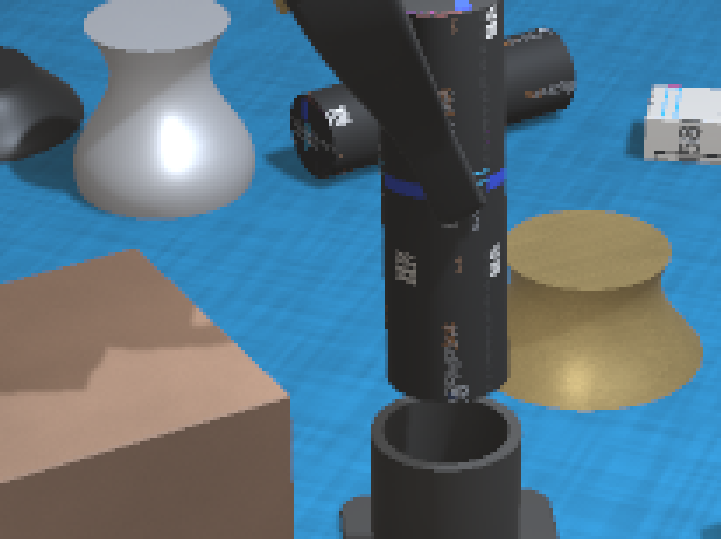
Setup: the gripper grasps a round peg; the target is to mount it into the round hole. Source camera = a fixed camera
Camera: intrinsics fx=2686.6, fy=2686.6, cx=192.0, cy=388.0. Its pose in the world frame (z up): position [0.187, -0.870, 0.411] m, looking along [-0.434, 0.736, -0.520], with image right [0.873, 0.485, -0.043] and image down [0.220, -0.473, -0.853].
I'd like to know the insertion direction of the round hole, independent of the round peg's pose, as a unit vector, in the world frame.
[0.00, 0.00, -1.00]
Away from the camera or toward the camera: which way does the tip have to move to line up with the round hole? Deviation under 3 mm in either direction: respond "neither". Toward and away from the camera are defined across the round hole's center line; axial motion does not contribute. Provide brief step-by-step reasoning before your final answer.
Tip at x=448, y=374, round hole at x=446, y=429
Gap along the axis ≈ 19.1 mm
Pushed straight in, it lands at x=447, y=441
Its miss has a component of 11.8 px toward the camera
Scale that way ≈ 2.16 px/mm
Offset = 11.8 / 2.16 = 5.5 mm
Final answer: Away
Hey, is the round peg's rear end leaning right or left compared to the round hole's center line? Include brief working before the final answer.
Tip at x=448, y=374
50 mm back along its center line: x=443, y=184
If it were straight, that would be at x=449, y=191
The difference has a component of 5.9 px left
At about 4.28 px/mm, that's 5.9 / 4.28 = 1.4 mm
Its rear end leans asin(1.4 / 50) = 2° that way, so its tip points right
Final answer: Left
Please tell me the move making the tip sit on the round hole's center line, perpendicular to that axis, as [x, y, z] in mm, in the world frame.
[-2.5, 4.9, 0.0]
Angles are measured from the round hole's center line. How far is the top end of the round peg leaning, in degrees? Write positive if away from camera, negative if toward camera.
+5°
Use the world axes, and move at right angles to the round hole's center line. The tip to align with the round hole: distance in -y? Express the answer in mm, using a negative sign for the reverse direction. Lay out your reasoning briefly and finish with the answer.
Move right ≈ -0.3 mm, along [0.91, 0.41, 0.00]
Move away from the camera ≈ 5.5 mm, along [-0.41, 0.91, 0.00]
y: -0.3 × 0.41 + 5.5 × 0.91 = 4.9 mm
Final answer: -4.9
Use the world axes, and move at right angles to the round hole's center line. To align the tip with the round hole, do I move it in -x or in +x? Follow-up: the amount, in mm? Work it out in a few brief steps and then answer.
Move right ≈ -0.3 mm, along [0.91, 0.41, 0.00]
Move away from the camera ≈ 5.5 mm, along [-0.41, 0.91, 0.00]
x: -0.3 × 0.91 + 5.5 × -0.41 = -2.5 mm
Final answer: -x, 2.5 mm
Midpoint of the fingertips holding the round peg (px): x=461, y=187
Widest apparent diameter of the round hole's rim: 126 px
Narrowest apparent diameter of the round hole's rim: 67 px
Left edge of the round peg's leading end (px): x=387, y=375
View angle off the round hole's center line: 58°
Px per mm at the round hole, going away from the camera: 2.1
